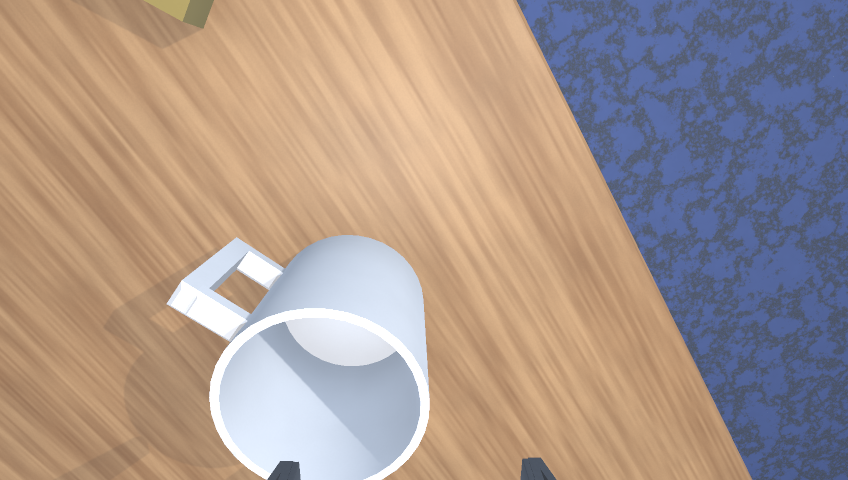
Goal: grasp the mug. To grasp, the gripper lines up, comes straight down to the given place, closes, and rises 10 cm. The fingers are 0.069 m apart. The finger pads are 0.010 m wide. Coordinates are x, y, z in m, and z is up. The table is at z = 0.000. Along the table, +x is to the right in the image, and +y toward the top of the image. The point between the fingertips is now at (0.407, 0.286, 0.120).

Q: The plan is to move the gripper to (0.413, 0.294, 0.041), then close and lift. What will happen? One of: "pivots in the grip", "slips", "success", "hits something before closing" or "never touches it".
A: success

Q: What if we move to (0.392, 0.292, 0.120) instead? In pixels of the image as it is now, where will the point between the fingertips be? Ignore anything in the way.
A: (364, 457)

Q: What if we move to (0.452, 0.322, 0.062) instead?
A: (520, 290)
